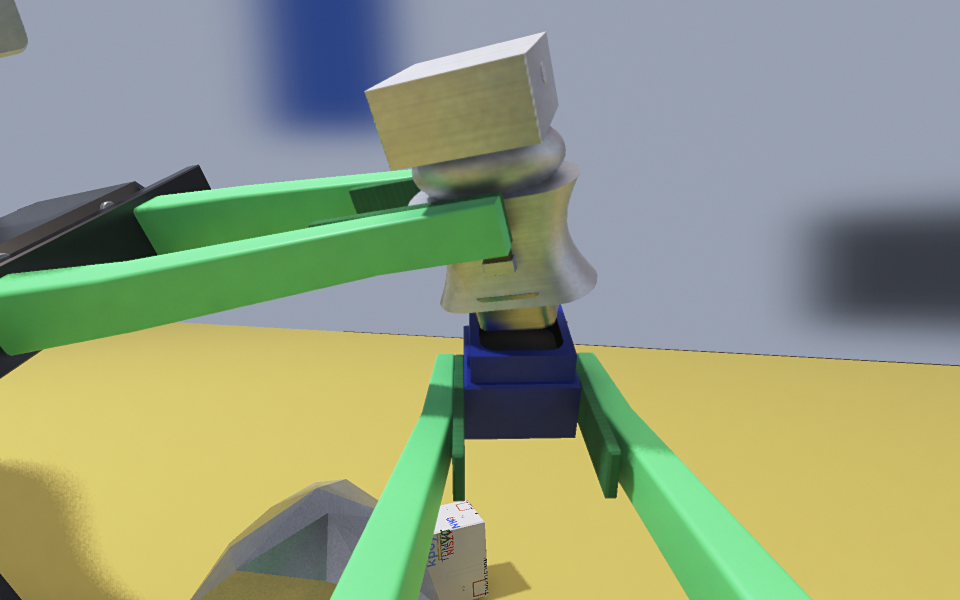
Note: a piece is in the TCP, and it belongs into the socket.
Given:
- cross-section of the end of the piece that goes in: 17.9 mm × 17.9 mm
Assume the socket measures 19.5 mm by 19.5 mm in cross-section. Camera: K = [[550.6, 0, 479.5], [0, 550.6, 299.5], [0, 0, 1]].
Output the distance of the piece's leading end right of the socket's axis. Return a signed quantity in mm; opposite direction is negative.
1

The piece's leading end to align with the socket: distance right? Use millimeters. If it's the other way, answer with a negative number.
-1

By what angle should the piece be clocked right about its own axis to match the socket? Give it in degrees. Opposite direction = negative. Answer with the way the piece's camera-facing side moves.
15

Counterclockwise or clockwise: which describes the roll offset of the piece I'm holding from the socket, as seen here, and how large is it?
Clockwise, 15°.

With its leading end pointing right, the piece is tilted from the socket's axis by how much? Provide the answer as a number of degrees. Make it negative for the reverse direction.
14

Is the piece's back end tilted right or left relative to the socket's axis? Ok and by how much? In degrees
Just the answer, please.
left, 14 degrees

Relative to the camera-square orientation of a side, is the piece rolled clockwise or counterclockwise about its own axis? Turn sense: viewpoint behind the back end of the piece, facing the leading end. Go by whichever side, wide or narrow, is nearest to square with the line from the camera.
clockwise

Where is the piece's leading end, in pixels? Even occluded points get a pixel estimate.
[522, 310]

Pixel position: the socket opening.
[519, 327]

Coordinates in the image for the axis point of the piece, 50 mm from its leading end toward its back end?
[469, 93]

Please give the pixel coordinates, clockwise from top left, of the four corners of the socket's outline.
[477, 307], [553, 306], [566, 350], [480, 351]

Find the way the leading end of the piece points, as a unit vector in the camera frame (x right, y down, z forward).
[0.24, 0.85, 0.47]

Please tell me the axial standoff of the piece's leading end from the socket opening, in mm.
5 mm

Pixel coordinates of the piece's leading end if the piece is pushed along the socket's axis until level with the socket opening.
[521, 328]
